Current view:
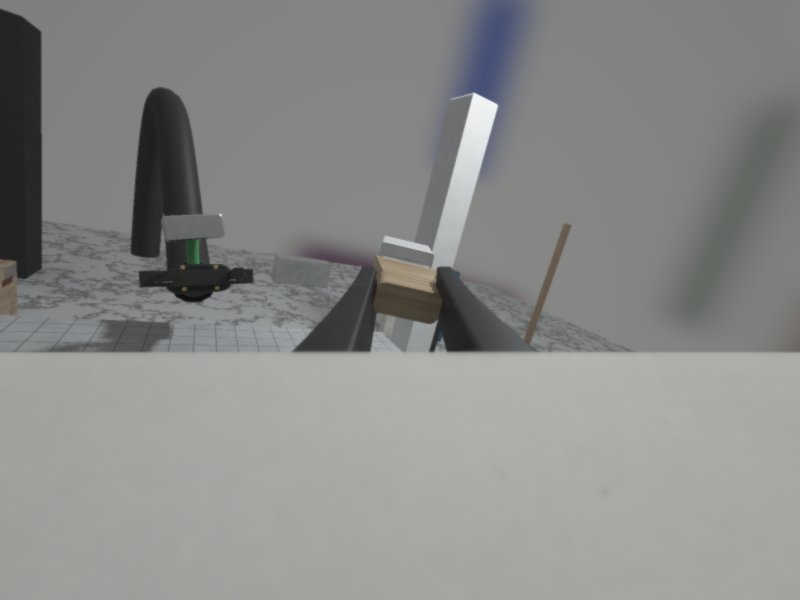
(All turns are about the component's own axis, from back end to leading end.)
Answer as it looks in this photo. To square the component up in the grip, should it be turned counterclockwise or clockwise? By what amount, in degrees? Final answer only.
13.5° counterclockwise
